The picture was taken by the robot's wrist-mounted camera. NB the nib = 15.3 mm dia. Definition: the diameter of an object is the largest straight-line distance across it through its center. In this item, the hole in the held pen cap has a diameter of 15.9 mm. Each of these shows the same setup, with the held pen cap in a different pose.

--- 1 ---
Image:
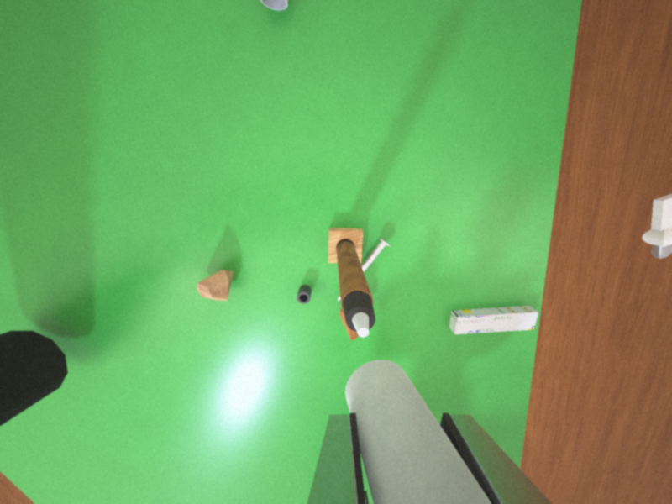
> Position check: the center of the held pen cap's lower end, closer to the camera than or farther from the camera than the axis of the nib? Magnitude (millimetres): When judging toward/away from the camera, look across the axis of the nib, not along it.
closer, 2 mm

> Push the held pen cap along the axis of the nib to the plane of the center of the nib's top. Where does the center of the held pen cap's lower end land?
(363, 328)

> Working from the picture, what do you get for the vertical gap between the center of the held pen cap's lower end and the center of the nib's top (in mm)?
29 mm

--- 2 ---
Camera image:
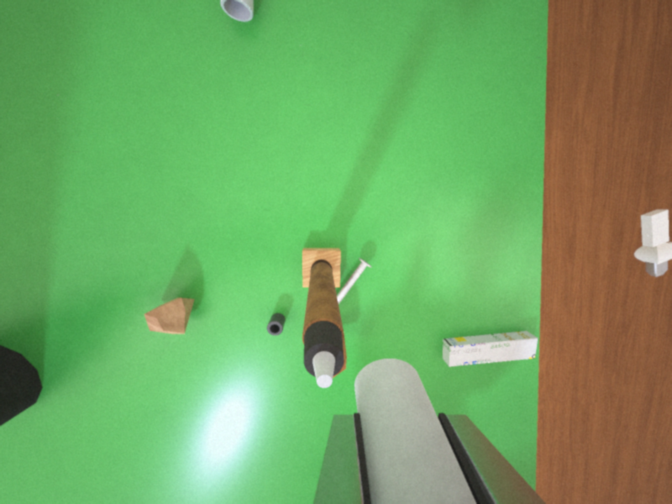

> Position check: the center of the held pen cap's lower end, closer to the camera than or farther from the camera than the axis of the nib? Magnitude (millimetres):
farther, 4 mm

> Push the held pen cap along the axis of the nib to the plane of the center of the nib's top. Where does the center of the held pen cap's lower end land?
(385, 380)

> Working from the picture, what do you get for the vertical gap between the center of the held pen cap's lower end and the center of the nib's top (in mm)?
1 mm

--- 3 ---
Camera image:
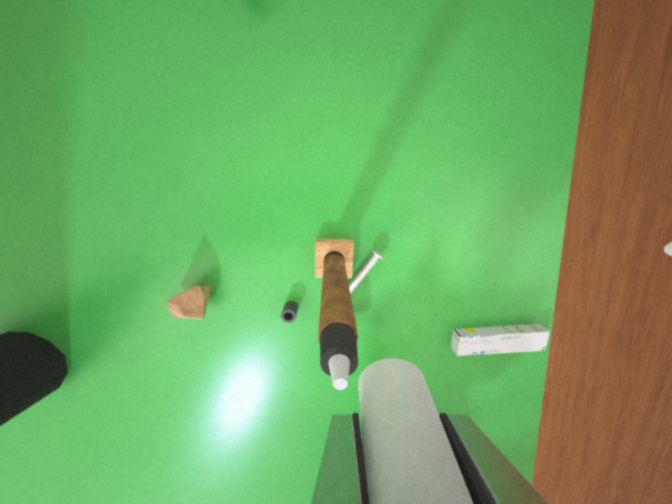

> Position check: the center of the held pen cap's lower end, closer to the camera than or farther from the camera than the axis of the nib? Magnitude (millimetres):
closer, 2 mm

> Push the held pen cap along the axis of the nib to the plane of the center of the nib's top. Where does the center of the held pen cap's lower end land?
(387, 373)

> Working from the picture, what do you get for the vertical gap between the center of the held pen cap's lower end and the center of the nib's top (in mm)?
4 mm
